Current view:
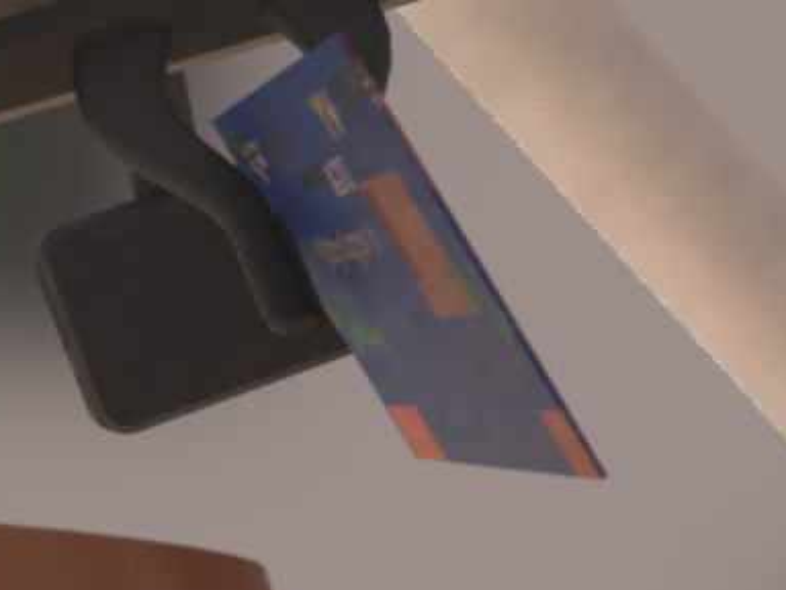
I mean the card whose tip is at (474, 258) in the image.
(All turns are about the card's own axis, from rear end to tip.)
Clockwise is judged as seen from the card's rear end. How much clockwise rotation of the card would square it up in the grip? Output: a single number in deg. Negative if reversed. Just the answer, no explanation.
-14.2
